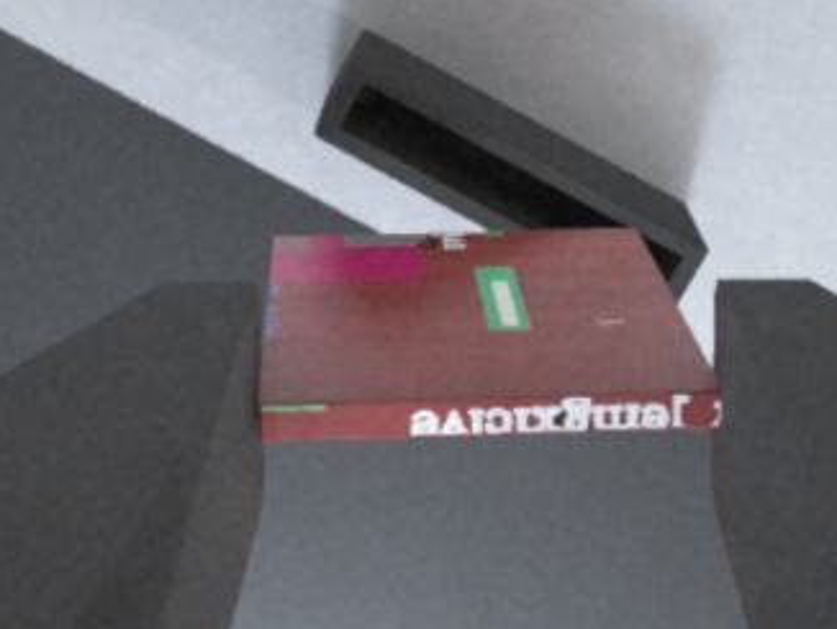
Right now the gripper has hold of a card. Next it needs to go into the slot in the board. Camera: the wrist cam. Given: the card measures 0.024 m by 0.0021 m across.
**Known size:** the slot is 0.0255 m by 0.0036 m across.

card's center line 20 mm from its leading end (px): (476, 342)
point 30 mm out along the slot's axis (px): (529, 311)

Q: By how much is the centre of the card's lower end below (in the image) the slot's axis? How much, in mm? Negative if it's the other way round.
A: 2.0

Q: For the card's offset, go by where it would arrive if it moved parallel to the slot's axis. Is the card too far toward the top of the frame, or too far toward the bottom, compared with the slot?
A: Too far toward the bottom

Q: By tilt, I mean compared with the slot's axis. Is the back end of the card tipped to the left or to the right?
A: right

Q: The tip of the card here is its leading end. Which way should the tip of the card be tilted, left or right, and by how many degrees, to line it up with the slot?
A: Right, 3 degrees

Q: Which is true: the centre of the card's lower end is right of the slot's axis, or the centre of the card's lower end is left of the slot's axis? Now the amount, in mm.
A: 4.0 mm left

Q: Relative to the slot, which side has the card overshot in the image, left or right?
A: Left

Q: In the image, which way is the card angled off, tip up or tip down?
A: Tip up

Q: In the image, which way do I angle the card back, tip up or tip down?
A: Tip down
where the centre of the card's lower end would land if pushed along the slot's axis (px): (455, 221)
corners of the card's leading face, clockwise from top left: (274, 235), (635, 227), (635, 257), (274, 266)

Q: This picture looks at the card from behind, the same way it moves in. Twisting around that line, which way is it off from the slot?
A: Counterclockwise.

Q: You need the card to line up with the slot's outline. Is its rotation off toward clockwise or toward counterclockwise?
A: It's off toward counterclockwise.
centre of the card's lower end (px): (456, 246)
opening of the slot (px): (512, 193)
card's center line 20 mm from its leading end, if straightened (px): (457, 332)
